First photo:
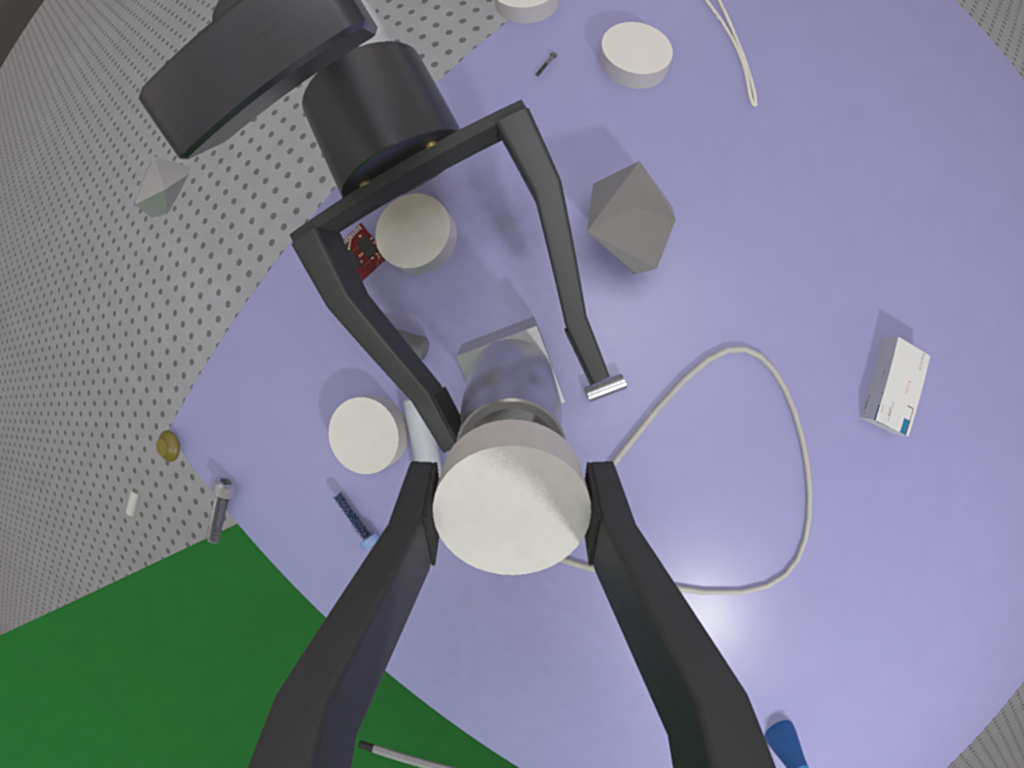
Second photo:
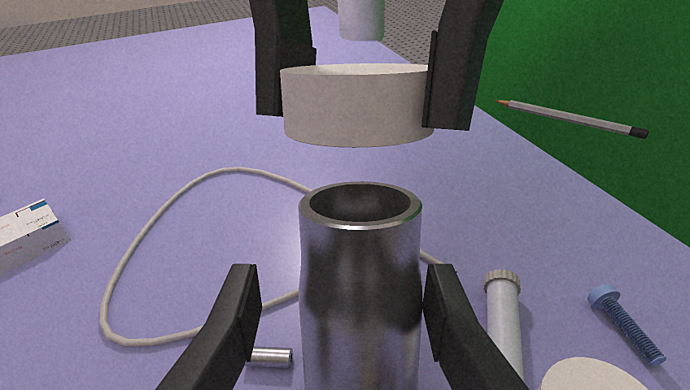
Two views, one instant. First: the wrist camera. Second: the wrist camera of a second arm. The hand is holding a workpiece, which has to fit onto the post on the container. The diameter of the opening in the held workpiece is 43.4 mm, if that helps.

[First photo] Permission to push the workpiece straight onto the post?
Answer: Yes. It's lined up and straight, so slide it straight on.
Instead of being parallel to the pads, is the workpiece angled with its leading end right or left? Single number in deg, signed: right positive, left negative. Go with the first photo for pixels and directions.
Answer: 0
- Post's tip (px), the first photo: (511, 450)
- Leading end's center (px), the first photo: (512, 484)
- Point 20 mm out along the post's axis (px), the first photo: (511, 477)
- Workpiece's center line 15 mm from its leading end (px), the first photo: (511, 508)
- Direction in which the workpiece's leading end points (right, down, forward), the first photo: [0.00, -0.32, 0.95]
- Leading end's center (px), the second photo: (358, 129)
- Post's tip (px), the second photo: (359, 200)
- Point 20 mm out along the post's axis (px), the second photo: (359, 144)
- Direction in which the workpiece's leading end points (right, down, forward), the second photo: [0.02, 0.93, 0.36]
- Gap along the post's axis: 24.9 mm
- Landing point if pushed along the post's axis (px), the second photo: (359, 200)
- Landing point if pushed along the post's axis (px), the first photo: (512, 450)
